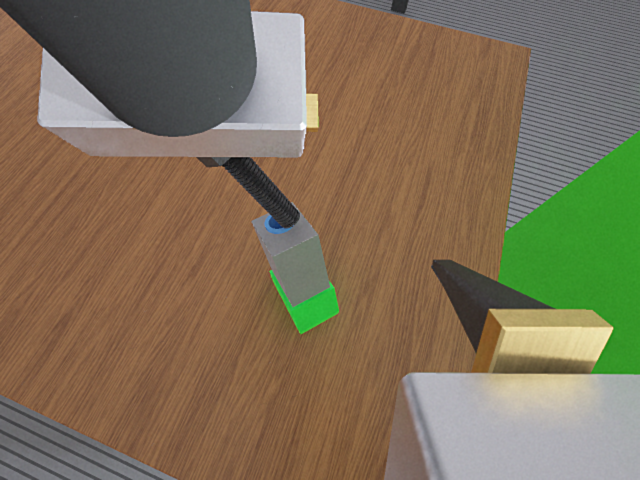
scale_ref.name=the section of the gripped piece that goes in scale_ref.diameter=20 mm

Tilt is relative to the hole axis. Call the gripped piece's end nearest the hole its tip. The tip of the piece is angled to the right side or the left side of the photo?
It is angled to the right side.

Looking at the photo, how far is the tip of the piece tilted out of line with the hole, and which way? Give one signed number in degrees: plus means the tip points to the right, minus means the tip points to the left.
21°

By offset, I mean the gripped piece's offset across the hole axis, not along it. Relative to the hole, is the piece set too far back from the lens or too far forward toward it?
Too far forward toward the lens, 7.5 mm.

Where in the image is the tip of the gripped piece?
x=291, y=219

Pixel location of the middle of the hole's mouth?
x=279, y=220

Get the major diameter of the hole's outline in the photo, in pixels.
23 px

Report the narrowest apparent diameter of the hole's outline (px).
15 px

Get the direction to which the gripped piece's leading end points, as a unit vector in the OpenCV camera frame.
[0.52, 0.57, 0.64]

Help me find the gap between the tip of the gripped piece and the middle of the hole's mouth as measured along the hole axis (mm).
3.5 mm

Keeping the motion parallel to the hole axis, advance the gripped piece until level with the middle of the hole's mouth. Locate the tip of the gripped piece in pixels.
x=291, y=222
